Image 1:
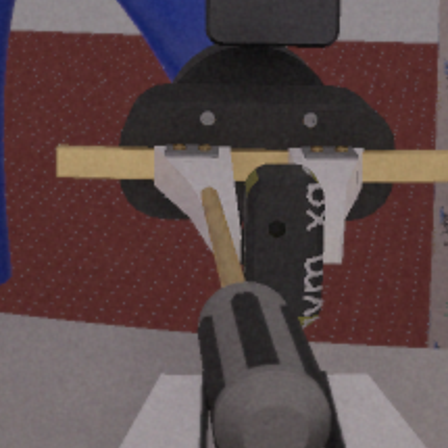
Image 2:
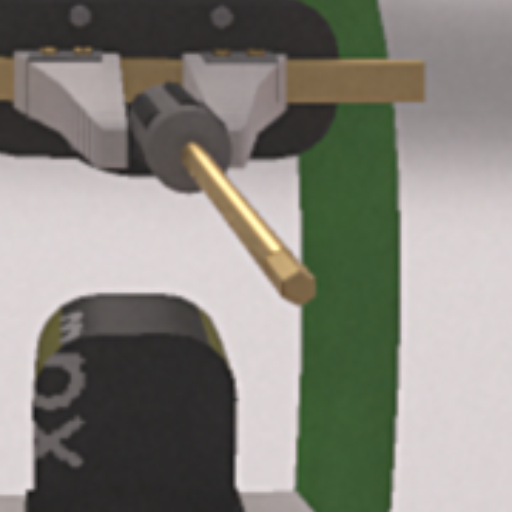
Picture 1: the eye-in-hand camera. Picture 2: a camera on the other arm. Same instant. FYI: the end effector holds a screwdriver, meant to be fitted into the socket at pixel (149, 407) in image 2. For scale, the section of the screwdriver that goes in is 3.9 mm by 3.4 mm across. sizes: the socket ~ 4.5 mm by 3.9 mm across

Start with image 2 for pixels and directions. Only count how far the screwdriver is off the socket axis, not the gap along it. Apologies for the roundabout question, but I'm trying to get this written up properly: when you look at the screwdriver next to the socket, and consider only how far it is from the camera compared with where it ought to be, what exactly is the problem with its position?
It's too close to the camera
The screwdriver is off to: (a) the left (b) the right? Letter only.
b
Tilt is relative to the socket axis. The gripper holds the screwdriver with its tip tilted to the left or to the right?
The tip is tilted to the right.
